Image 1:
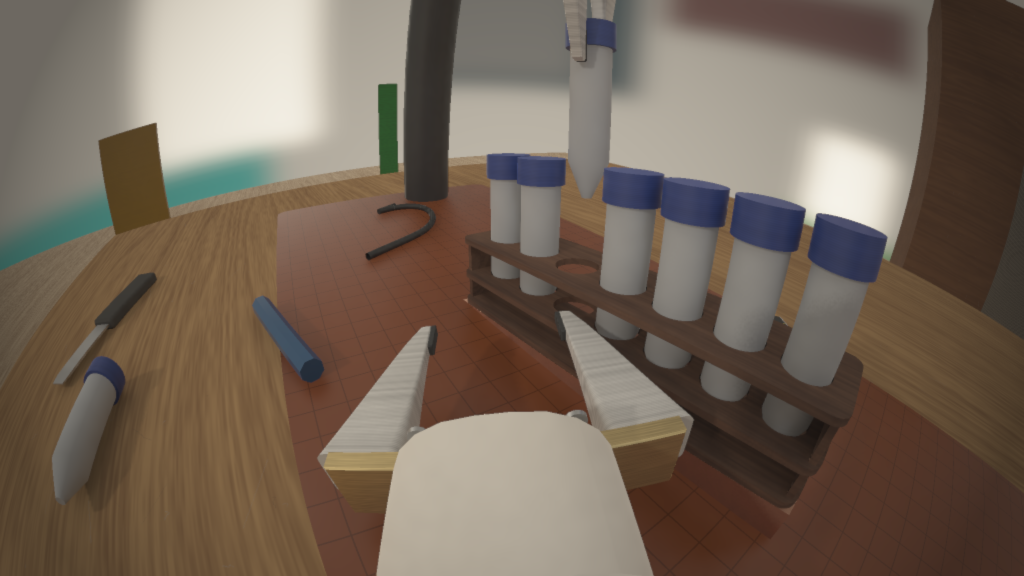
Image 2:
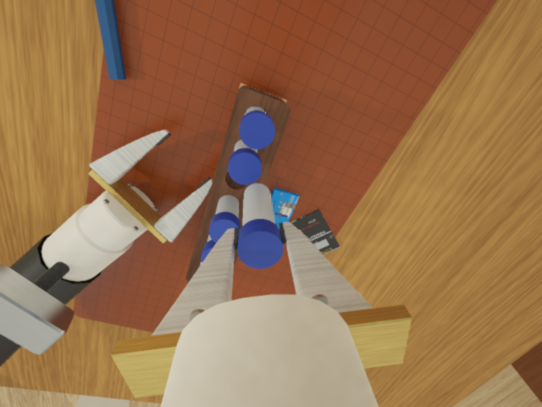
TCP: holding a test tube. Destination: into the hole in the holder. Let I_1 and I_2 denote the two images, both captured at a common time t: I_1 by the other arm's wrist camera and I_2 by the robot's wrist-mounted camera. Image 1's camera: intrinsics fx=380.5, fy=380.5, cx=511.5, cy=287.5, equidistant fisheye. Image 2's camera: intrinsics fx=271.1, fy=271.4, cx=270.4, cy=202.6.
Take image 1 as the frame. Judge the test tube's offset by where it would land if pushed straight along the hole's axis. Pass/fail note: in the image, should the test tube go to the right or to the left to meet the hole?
To the left
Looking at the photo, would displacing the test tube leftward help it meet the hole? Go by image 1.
Yes
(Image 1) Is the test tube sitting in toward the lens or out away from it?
out
